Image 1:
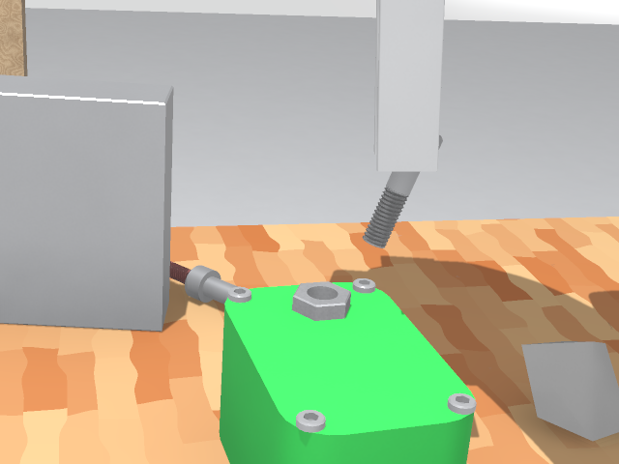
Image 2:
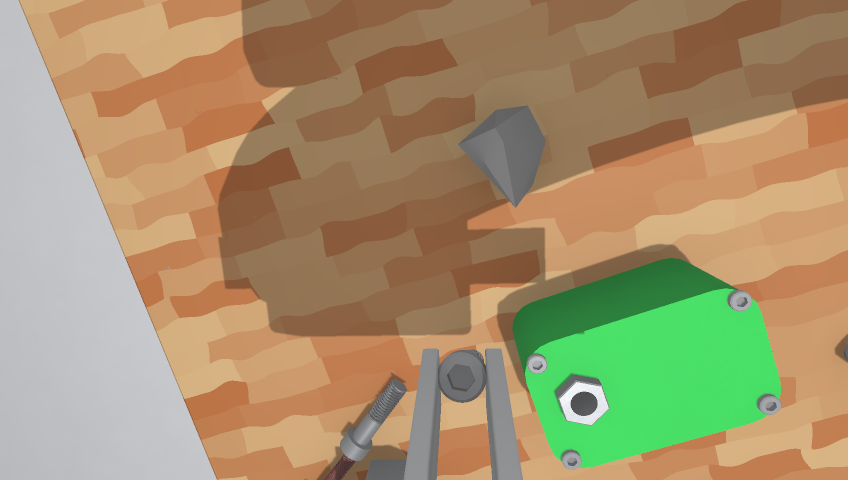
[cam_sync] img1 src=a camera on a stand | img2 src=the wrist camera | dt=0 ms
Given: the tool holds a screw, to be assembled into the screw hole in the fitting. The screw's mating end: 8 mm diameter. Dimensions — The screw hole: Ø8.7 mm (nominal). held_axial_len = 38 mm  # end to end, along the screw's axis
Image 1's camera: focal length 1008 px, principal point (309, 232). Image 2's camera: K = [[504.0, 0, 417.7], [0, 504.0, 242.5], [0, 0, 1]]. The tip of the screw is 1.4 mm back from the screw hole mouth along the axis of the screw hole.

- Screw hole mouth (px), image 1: (322, 292)
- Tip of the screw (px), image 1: (373, 242)
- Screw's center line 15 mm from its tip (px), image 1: (393, 199)
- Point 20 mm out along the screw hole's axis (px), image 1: (328, 225)
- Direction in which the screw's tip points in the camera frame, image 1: [-0.39, 0.88, 0.26]
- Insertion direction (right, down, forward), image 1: [-0.07, 0.93, 0.37]
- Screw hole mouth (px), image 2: (584, 403)
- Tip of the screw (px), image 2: (472, 361)
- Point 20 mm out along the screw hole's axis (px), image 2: (600, 439)
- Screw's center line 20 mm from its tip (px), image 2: (467, 368)
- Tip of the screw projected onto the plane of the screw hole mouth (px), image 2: (472, 359)
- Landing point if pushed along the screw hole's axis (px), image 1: (373, 246)

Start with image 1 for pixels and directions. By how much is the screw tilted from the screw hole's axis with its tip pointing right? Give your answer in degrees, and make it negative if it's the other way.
-18.4

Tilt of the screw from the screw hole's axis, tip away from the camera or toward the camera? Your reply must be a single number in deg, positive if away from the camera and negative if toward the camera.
-6.5

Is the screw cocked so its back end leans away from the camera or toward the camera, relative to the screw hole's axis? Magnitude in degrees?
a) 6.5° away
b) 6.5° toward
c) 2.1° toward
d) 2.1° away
a

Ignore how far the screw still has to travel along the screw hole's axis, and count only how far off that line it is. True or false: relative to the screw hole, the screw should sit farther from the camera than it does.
False

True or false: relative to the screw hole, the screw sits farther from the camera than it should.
True

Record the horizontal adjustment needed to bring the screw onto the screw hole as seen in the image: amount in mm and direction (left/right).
13.4 mm left

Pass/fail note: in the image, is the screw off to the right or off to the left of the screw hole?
Off to the right
